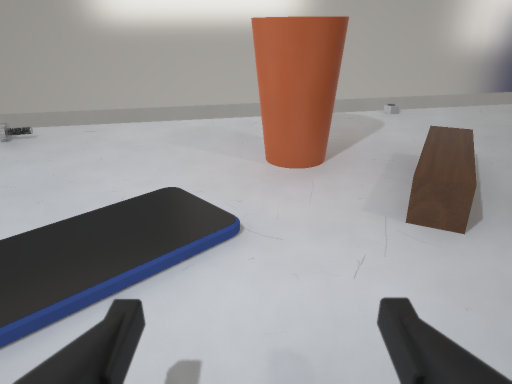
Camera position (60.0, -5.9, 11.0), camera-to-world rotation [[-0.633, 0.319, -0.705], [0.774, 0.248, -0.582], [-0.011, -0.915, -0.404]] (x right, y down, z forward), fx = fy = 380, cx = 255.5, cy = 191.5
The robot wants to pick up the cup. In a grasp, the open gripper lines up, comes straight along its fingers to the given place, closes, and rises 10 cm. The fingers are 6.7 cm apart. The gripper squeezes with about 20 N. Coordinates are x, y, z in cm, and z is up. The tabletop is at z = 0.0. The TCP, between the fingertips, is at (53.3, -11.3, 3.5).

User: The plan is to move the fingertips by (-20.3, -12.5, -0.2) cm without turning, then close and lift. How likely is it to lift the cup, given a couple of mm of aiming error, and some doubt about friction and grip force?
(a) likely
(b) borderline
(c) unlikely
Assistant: a

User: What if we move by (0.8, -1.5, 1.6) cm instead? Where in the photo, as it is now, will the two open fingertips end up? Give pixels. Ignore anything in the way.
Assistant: (79, 258) and (321, 257)

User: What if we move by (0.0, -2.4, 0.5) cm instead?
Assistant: (96, 266) and (307, 265)

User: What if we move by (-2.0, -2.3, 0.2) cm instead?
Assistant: (152, 250) and (340, 249)

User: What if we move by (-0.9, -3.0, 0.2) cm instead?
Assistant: (113, 254) and (306, 253)

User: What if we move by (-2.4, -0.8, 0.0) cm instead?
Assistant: (190, 264) and (385, 262)

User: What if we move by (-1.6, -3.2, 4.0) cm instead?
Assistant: (108, 146) and (315, 144)

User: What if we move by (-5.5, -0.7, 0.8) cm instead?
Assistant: (249, 212) and (420, 211)
